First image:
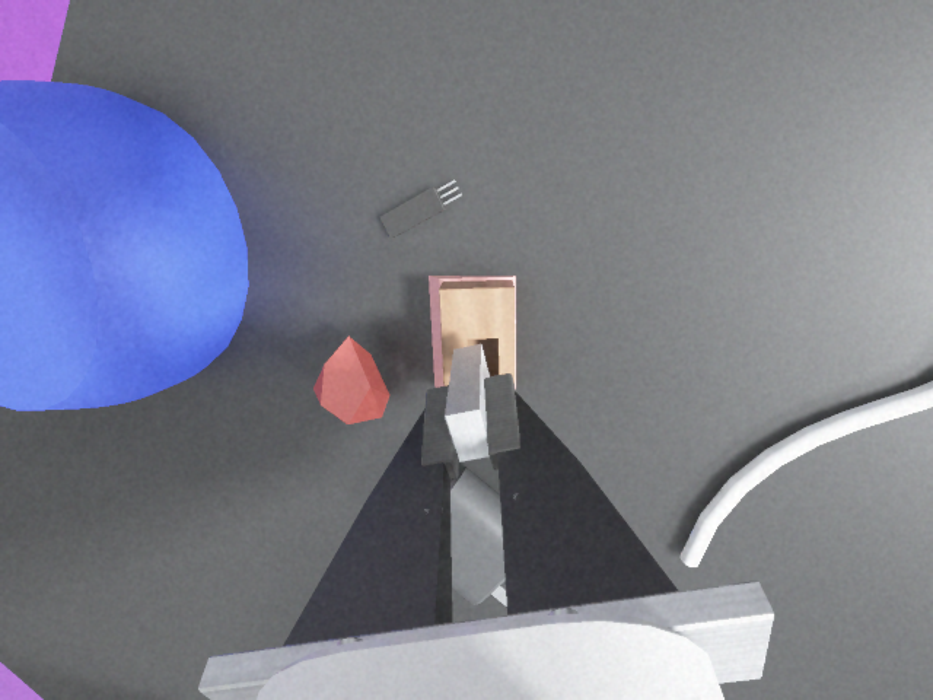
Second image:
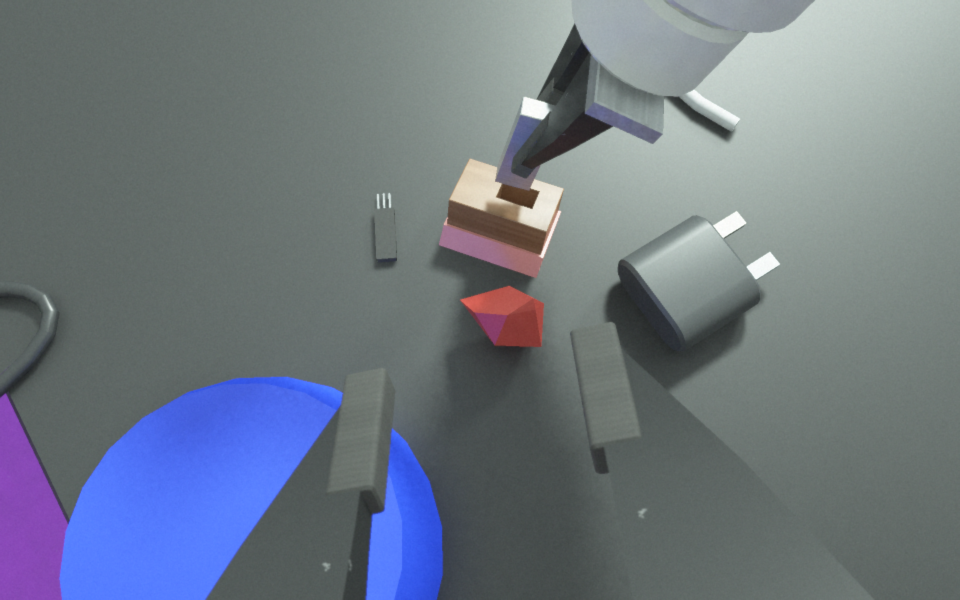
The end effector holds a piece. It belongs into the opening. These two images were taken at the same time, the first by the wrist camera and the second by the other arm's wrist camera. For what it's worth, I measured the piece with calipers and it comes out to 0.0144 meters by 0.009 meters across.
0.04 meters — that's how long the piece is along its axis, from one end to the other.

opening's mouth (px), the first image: (483, 361)
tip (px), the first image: (472, 365)
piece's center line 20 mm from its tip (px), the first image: (471, 397)
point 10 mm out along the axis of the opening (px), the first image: (483, 370)
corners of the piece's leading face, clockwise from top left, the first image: (453, 348), (481, 343), (491, 382), (464, 387)
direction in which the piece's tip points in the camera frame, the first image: [0.04, -0.42, 0.90]
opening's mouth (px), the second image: (517, 194)
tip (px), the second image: (513, 178)
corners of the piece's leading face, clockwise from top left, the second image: (497, 165), (531, 174), (529, 191), (494, 182)
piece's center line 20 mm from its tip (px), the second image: (526, 146)
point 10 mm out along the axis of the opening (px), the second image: (520, 178)
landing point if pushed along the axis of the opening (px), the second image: (509, 197)
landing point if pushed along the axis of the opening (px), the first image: (473, 354)
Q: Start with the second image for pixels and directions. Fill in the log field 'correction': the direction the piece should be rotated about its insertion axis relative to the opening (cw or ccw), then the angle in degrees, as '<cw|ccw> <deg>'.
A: cw 12
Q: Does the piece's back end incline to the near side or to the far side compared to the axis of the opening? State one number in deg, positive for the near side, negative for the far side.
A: 2
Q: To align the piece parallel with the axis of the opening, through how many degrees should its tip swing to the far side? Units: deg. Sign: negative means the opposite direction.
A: -2
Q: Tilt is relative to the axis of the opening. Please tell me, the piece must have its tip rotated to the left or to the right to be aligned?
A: To the right.
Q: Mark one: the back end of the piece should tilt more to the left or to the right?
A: left
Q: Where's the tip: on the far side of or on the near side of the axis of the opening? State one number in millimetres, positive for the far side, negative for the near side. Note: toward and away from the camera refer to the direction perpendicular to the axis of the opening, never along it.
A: -2.8
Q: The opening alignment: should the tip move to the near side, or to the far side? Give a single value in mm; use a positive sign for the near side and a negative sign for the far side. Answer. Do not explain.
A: -2.8
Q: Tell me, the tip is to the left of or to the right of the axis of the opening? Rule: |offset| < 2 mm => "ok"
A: left
